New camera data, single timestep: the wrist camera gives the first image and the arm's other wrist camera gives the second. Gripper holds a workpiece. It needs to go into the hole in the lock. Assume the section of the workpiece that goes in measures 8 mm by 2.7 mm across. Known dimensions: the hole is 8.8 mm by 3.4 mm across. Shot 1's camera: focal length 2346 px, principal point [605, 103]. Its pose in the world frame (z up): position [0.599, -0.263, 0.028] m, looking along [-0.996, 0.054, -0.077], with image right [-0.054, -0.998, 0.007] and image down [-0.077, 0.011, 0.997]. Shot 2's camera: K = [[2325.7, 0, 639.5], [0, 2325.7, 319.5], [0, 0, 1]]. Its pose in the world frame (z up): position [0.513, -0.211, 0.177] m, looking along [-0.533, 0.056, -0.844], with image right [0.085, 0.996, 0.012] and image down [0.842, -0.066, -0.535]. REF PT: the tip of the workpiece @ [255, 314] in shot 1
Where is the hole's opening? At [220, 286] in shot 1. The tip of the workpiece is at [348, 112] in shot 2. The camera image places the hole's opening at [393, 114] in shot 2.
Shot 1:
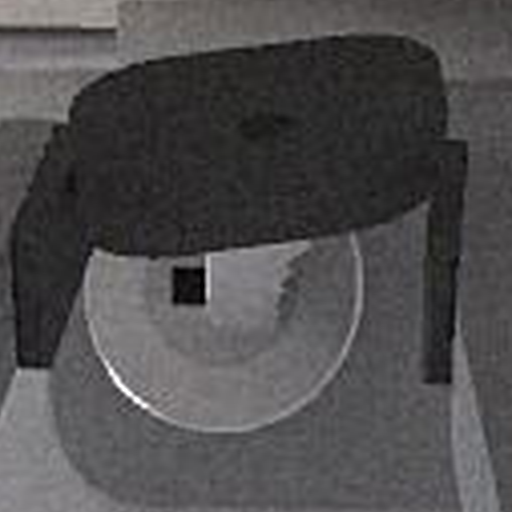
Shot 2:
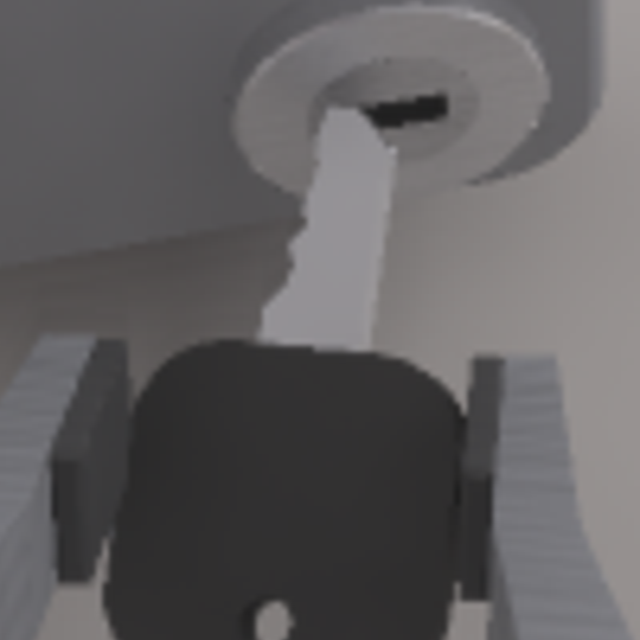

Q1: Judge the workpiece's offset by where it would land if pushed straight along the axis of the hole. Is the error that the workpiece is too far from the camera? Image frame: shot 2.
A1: No
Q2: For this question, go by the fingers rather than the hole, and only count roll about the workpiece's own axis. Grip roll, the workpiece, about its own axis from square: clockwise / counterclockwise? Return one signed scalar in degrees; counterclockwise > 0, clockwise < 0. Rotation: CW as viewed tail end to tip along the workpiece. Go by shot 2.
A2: 13
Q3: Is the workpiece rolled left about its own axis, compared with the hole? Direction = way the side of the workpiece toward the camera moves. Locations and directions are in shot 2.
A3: yes
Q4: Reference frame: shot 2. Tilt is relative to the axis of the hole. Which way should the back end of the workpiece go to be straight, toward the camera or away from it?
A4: Toward the camera, by 23°.
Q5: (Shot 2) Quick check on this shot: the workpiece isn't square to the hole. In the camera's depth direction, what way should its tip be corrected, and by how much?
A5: Away from the camera, 23°
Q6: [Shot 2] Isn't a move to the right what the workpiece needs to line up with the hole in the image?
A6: Yes
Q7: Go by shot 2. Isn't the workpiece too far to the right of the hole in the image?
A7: No
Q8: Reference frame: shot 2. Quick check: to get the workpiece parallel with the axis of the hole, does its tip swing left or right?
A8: left
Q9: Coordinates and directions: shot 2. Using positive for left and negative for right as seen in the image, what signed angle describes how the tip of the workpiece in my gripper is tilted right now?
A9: -19°
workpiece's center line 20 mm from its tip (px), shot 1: [258, 220]
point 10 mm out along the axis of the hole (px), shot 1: [177, 286]
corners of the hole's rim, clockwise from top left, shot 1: [172, 266], [269, 265], [269, 305], [171, 306]
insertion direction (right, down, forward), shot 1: [0.19, 0.07, 0.98]
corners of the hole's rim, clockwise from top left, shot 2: [336, 110], [446, 91], [448, 117], [340, 136]
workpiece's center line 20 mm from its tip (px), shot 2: [311, 362]
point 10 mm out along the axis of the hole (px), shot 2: [414, 214]
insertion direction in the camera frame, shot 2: [-0.22, -0.83, 0.52]
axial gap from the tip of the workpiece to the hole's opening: 1.0 mm
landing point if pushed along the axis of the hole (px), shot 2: [346, 102]
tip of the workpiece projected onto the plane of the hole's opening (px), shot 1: [259, 314]
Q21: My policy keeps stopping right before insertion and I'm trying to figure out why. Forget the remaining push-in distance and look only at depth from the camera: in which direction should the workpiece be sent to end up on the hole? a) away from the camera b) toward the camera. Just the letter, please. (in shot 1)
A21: a
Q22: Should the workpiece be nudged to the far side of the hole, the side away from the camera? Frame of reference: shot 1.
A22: Yes
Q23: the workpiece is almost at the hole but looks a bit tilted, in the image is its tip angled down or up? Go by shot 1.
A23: its tip is angled down.
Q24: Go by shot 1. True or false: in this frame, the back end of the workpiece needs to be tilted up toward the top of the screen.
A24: False
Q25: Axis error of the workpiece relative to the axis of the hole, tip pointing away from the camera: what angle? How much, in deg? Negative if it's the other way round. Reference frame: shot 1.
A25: 20
